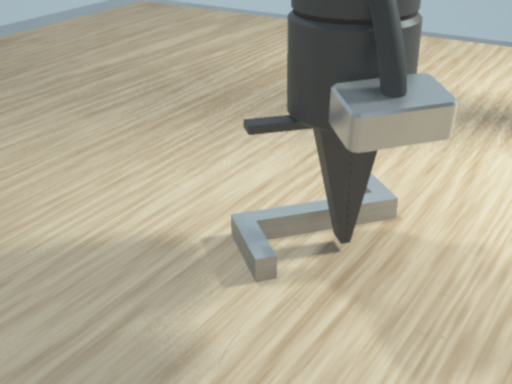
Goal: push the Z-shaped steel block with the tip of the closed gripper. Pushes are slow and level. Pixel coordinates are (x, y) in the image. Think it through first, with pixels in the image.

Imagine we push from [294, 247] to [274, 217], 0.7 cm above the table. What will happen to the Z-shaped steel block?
Center of mass: [315, 216]
Looking along the push, its line passes 2.8 cm left of the center of mass.
Pushing on the left turns it clockwise.
Answer: It slides, and turns clockwise by about 15° (seen from above).
